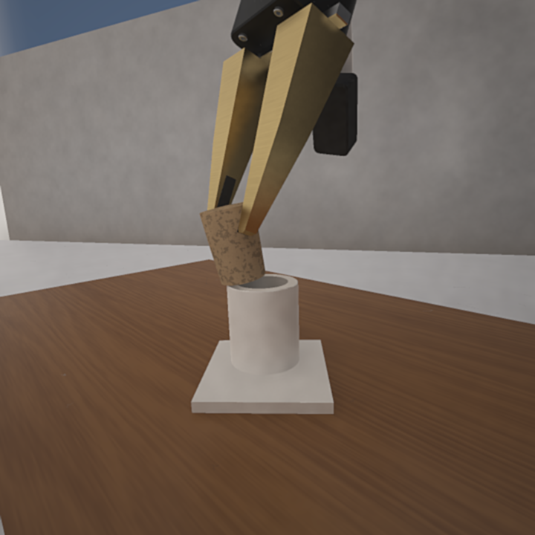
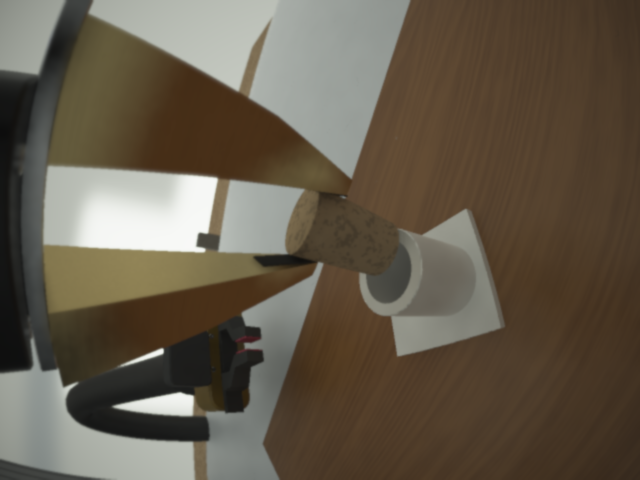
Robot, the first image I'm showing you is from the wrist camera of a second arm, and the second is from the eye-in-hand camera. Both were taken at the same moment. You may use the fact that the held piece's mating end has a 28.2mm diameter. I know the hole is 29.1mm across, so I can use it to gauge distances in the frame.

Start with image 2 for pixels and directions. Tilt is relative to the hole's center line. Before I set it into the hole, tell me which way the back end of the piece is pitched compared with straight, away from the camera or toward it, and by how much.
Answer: Away from the camera by 8°
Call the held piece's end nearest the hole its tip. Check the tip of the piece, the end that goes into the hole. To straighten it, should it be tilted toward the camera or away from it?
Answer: Away from it
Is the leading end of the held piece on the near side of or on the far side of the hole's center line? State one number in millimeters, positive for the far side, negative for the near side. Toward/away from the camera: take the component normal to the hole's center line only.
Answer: 5
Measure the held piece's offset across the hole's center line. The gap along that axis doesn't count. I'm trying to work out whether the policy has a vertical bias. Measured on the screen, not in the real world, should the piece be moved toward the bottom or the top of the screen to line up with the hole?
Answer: Bottom
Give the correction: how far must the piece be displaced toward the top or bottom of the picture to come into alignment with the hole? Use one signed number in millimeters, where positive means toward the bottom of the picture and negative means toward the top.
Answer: +10 mm
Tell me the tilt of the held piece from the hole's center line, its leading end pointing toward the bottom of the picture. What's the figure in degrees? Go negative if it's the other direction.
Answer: 7
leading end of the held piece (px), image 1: [243, 277]
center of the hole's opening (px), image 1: [262, 281]
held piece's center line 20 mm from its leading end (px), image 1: [235, 243]
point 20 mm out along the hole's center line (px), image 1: [261, 246]
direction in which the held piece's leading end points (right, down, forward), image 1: [0.22, 0.95, 0.23]
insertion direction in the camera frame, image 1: [0.04, 0.98, 0.19]
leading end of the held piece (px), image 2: [380, 248]
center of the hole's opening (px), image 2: [387, 271]
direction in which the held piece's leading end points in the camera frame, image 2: [0.86, 0.31, 0.40]
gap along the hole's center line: 3 mm
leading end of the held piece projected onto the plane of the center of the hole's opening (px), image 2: [384, 249]
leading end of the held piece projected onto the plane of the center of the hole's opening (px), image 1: [243, 281]
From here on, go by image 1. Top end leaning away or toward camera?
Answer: toward
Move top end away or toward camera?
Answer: away
